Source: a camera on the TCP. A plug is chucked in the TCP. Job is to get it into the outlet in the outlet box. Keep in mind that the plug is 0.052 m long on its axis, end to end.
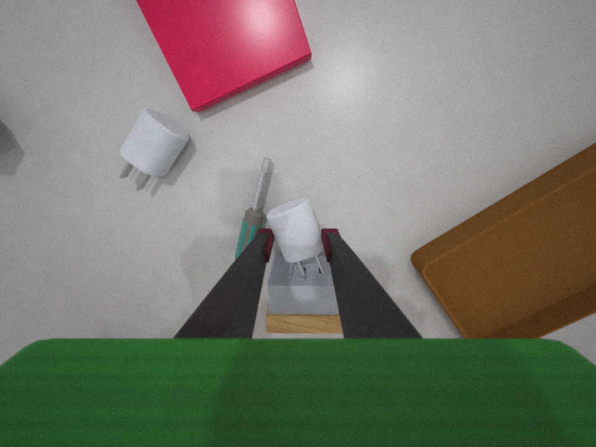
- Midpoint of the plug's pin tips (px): x=314, y=274
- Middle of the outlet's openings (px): x=312, y=270
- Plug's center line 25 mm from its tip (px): x=301, y=243
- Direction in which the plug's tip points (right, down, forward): [0.35, 0.89, 0.30]
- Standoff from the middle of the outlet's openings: 3 mm
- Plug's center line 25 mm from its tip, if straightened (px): x=314, y=241
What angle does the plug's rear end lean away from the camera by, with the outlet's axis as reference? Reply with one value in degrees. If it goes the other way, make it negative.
0
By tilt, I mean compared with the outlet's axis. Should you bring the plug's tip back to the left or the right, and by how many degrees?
The left, 21°
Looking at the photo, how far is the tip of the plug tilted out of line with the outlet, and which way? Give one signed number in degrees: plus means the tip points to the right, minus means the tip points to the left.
21°
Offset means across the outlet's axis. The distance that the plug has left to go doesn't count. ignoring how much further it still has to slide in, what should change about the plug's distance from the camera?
make it farther
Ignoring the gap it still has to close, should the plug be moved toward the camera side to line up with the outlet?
No
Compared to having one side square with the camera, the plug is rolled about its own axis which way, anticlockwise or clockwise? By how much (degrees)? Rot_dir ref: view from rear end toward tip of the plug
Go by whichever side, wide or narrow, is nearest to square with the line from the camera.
8 degrees clockwise
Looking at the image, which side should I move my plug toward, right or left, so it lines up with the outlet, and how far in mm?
Left, 1 mm
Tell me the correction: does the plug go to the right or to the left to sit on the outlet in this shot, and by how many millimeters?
To the left, 1 millimeter
